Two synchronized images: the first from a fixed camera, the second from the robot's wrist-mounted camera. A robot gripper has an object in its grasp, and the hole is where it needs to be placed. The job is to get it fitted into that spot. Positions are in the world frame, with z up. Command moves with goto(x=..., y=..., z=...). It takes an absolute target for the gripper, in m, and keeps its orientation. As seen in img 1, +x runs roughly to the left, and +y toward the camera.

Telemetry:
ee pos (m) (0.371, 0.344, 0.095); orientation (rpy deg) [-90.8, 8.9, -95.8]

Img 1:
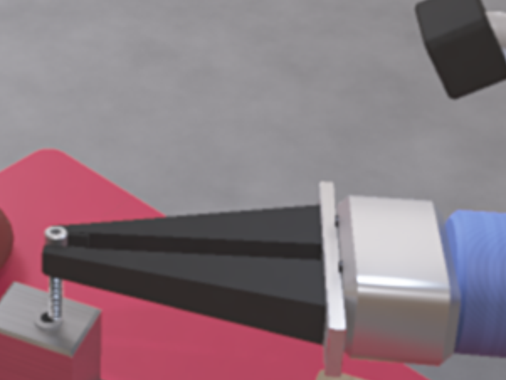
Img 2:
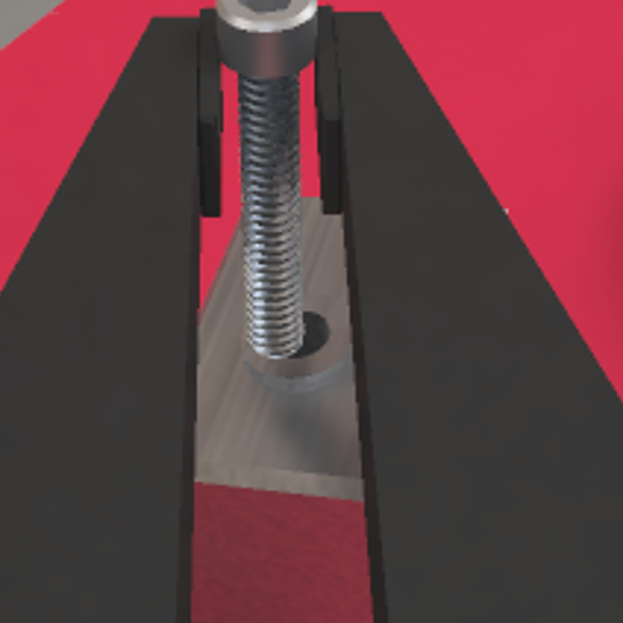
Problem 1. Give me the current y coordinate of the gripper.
0.344
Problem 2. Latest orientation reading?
[-90.8, 8.9, -95.8]
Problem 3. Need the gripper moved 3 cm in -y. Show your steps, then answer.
Now at (0.371, 0.344, 0.095)
Move by (0.000, -0.030, 0.000)
x: 0.371 + 0.000 = 0.371
y: 0.344 - 0.030 = 0.314
z: 0.095 + 0.000 = 0.095
Answer: goto(x=0.371, y=0.314, z=0.095)
